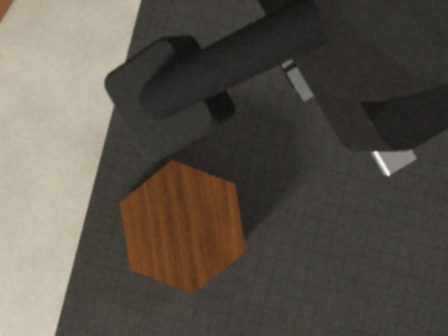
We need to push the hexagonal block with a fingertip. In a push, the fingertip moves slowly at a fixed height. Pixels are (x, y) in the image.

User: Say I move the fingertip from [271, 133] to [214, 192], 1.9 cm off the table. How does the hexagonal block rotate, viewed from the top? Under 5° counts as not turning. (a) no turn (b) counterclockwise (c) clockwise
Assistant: a
